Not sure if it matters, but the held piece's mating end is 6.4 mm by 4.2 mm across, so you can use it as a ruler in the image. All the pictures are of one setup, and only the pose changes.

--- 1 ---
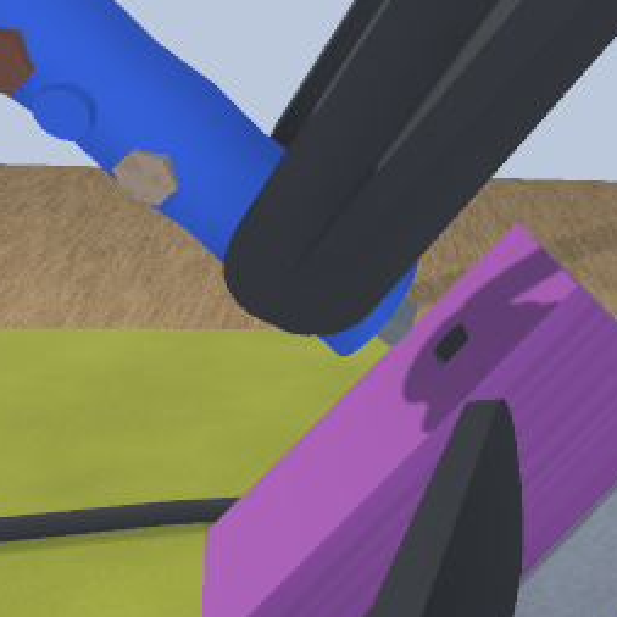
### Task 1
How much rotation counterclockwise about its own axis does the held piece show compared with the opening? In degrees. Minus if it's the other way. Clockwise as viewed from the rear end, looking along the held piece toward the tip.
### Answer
-29

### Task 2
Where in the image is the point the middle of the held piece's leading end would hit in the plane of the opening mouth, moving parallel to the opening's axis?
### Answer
(431, 350)

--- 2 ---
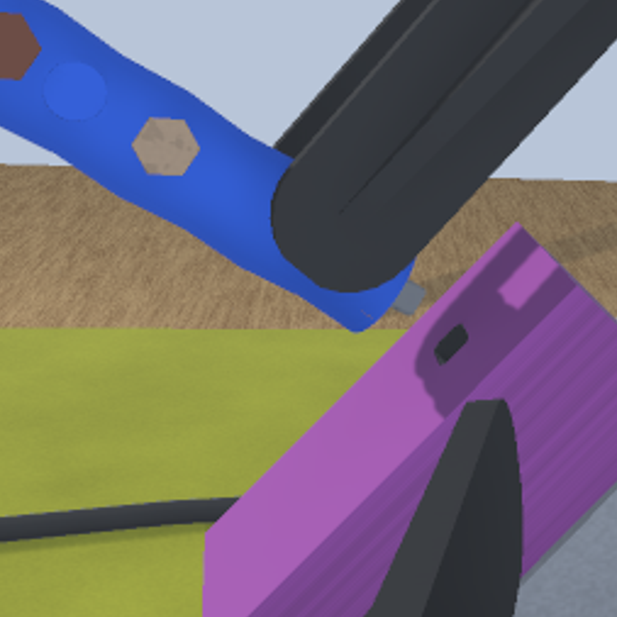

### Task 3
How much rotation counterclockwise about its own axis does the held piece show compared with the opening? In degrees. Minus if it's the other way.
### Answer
13

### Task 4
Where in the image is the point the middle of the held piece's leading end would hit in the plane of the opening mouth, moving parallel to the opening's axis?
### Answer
(445, 330)

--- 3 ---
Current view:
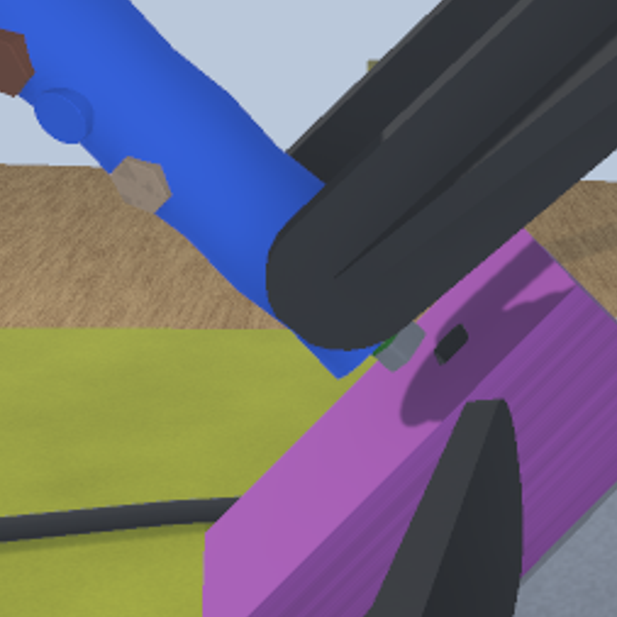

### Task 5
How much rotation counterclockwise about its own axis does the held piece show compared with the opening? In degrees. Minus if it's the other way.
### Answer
-38

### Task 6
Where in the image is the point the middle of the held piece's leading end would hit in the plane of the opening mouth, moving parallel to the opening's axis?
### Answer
(431, 372)

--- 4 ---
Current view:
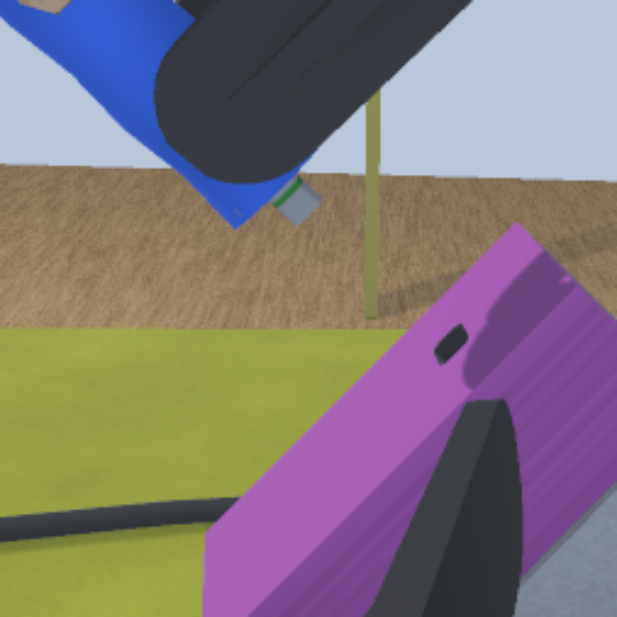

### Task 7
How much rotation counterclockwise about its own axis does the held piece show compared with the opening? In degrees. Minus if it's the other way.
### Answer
0

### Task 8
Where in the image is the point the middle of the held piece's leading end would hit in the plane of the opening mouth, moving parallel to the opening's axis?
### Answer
(456, 344)
